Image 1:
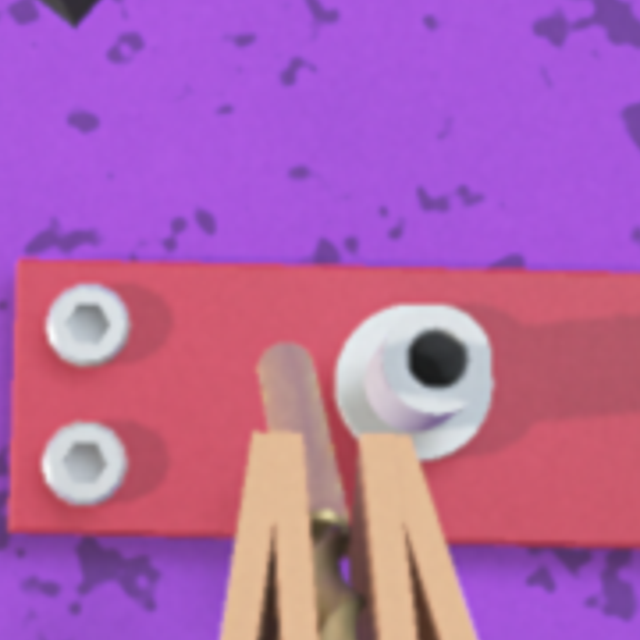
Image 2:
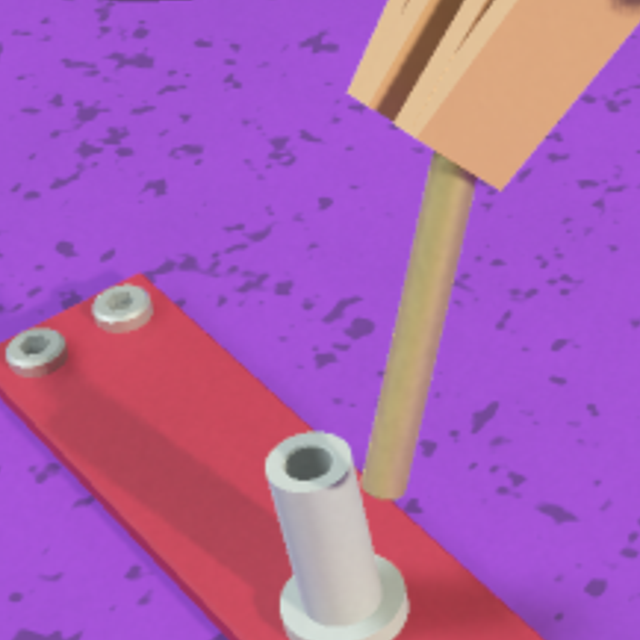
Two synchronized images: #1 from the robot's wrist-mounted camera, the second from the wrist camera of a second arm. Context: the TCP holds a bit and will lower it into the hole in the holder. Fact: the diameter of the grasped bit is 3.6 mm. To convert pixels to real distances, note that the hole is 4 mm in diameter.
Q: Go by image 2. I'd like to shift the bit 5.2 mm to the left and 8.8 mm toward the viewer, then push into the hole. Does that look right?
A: No. That move goes the wrong way. Swing the bit's top 22 degrees to the left and 13 degrees toward the viewer, pivoting on its leading end. Move the bit 5.2 mm to the left and 8.8 mm away from the viewer. Then slide it straight in.
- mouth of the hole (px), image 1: (436, 359)
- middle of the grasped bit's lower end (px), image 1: (285, 366)
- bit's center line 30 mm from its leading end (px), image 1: (322, 552)
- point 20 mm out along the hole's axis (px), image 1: (469, 326)
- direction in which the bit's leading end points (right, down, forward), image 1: [0.01, -0.24, 0.97]
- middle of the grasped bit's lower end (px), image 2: (382, 491)
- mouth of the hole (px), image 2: (308, 461)
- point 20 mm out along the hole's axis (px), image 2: (261, 274)
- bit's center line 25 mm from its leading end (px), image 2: (447, 200)
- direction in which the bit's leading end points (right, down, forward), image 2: [-0.26, 0.85, 0.45]
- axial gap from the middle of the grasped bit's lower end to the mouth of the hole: 3.3 mm
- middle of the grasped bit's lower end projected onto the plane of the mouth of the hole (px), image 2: (388, 519)
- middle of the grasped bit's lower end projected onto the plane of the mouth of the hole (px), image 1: (283, 371)
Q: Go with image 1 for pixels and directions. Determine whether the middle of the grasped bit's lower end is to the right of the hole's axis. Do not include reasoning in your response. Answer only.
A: no
